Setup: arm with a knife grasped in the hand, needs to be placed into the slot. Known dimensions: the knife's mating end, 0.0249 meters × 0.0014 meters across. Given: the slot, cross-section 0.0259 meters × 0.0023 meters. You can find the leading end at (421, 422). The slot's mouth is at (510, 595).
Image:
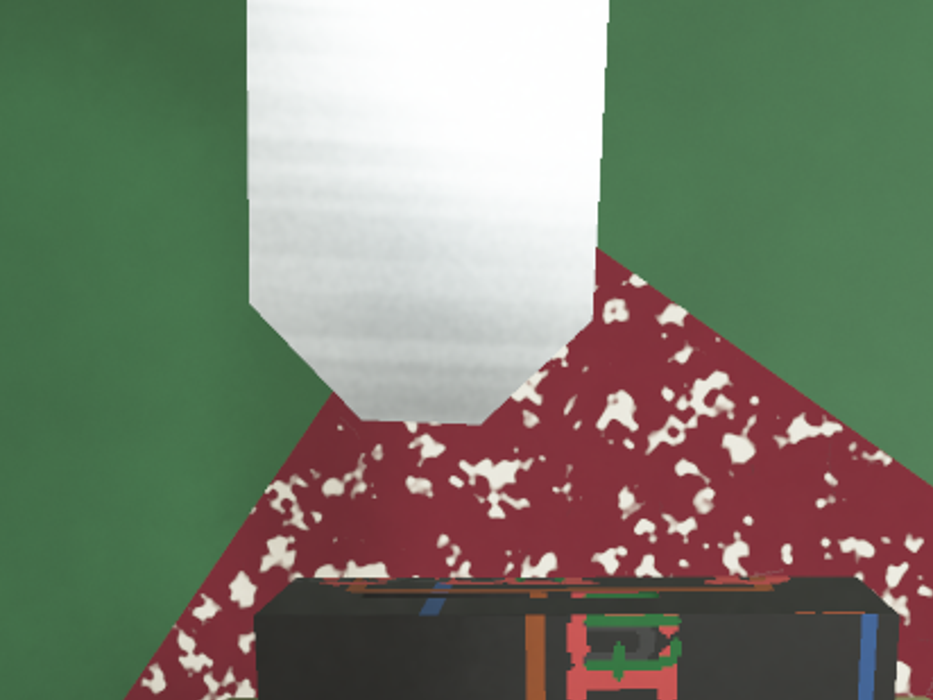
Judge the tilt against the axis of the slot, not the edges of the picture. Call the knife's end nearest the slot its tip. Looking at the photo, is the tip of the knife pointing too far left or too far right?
It's pointing too far left.
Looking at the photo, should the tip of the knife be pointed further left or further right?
It should be pointed further right.
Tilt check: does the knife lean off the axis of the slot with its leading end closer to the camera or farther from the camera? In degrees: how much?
0°
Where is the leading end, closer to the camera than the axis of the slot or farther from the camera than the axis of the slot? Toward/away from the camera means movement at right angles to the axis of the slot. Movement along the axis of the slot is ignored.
Closer
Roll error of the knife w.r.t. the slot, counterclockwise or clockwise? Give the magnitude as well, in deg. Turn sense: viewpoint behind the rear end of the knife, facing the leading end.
6° counterclockwise
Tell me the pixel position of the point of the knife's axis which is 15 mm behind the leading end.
(425, 211)
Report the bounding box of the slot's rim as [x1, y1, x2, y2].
[359, 592, 660, 598]
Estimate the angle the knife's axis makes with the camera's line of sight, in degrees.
86
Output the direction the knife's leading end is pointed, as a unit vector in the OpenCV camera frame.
[-0.05, 0.97, 0.24]
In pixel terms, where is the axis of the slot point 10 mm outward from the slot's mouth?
(508, 480)
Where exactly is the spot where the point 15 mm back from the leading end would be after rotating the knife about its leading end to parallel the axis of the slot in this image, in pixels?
(414, 211)
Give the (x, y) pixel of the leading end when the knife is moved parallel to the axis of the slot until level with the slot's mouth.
(427, 627)
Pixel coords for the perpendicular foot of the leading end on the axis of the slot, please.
(507, 411)
